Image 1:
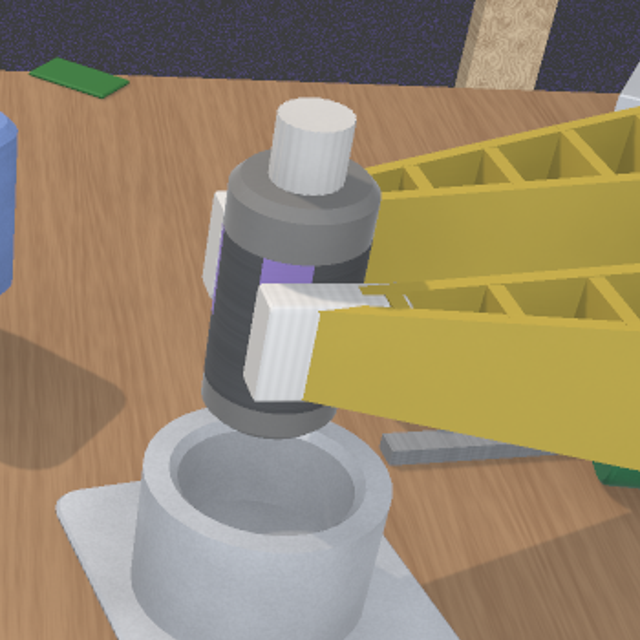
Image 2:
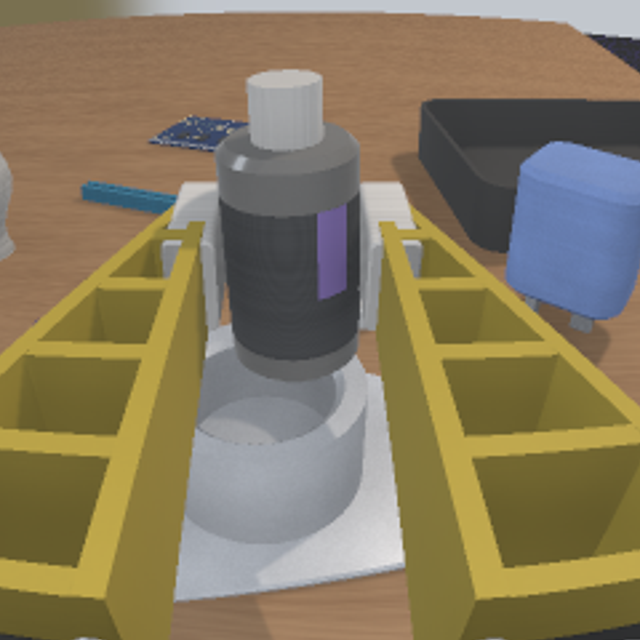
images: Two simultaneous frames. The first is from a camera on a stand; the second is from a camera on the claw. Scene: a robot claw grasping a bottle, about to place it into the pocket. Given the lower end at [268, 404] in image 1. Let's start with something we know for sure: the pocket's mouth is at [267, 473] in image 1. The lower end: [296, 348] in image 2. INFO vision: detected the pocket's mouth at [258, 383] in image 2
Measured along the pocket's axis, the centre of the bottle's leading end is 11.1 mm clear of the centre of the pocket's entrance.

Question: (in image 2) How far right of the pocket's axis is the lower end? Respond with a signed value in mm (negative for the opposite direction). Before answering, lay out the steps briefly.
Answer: Lower end at [296, 348], pocket at [258, 383]
Gap along the axis ≈ 11.1 mm
Pushed straight in, it lands at [297, 384]
Its miss has a component of 38.6 px right
Scale that way ≈ 4.15 px/mm
Offset = 38.6 / 4.15 = 9.3 mm
Answer: 9.3
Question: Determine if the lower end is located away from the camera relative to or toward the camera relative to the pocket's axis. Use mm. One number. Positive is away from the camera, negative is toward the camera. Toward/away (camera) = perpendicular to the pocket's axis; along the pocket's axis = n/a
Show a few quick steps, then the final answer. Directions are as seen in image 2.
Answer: Image 2: lower end at [296, 348], pocket at [258, 383]
Image 1: lower end at [268, 404], pocket at [267, 473]
Let g be the gap along the axis, d the offset away from image 2's camera, and s the offset to the right in image 2
s ≈ 9.3 mm
In image 2 it looks 7.5 mm out along the axis: 0.76 g + 0.65 d - 0.02 s = 7.5
In image 1 it looks -2.5 mm across the axis (right is positive): -0.93 d - 0.38 s = -2.5
Solving: g = 11.1 mm, d = -1.1 mm
Answer: -1.1
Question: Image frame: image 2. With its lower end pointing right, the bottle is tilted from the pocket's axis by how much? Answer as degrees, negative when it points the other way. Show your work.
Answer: Lower end at [296, 348]
50 mm back along its center line: [287, 141]
If it were straight, that would be at [292, 143]
The difference has a component of 5.1 px left
At about 5.13 px/mm, that's 5.1 / 5.13 = 1.0 mm
Its top leans asin(1.0 / 50) = 1° that way, so its lower end points right
Answer: 1
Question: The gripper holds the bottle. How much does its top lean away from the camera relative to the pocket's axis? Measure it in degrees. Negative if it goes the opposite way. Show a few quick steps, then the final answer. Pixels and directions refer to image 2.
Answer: Lower end at [296, 348]
50 mm back along its center line: [287, 141]
If it were straight, that would be at [292, 143]
The difference has a component of 1.5 px away from the camera
At about 1.8 px/mm, that's 1.5 / 1.8 = 0.8 mm
Its top leans asin(0.8 / 50) = 1° that way, so its lower end points toward the camera
Answer: 1
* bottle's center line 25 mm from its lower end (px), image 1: [285, 299]
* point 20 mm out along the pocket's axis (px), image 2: [254, 316]
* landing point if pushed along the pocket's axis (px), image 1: [260, 447]
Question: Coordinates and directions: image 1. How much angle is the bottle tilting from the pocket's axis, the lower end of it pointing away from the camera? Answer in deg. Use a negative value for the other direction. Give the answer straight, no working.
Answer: 1
